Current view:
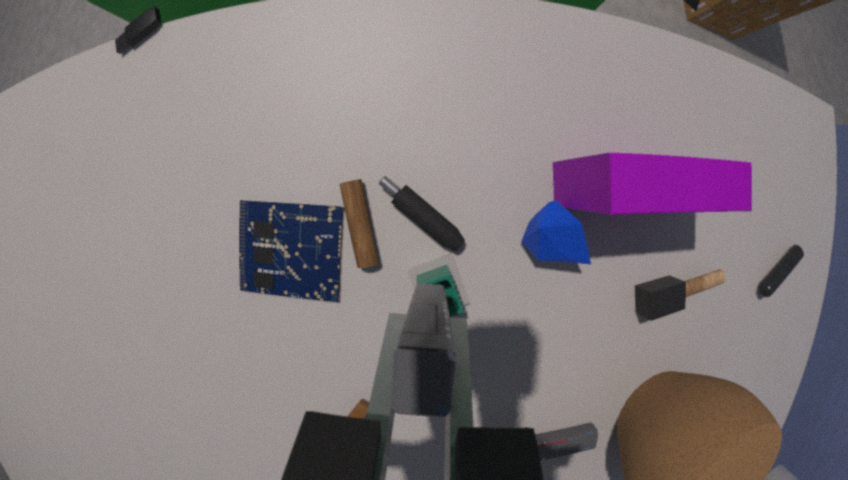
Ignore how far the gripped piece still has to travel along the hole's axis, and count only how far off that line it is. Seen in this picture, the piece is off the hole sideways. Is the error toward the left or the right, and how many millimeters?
Toward the left, 5.3 mm

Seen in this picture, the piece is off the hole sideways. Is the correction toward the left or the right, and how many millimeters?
Toward the right, 5.3 mm

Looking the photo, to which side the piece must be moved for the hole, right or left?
Right

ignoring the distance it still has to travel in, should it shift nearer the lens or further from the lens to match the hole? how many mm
further from the lens, 3.0 mm

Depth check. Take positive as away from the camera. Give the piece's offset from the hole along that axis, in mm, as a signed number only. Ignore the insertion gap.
-3.0

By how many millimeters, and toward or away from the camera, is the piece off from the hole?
3.0 mm toward the camera.

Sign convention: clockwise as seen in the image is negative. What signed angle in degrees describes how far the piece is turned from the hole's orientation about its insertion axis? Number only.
-24.4

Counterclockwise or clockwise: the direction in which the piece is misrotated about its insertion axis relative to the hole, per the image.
clockwise

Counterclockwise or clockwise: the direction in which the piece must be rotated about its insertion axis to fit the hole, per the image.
counterclockwise

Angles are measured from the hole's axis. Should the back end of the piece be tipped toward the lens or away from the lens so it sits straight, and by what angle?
Away from the lens, 6.4°

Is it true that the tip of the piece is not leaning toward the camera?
Yes
